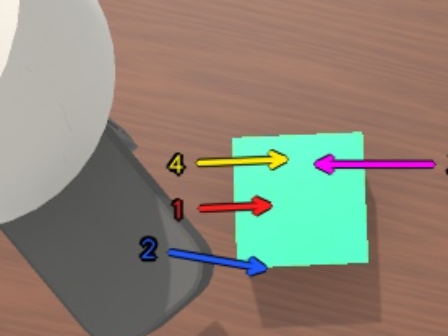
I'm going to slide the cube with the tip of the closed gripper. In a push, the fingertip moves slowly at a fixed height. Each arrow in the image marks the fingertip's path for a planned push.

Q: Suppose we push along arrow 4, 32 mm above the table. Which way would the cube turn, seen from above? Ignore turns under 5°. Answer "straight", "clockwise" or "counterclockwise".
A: clockwise
